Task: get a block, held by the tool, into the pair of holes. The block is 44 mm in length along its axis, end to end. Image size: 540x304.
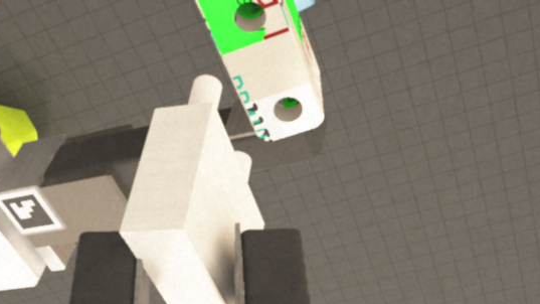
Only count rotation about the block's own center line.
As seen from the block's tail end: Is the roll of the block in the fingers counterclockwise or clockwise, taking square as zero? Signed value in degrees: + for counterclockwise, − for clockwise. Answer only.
+18
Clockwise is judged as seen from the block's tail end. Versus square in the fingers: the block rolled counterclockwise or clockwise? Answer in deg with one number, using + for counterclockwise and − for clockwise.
+18
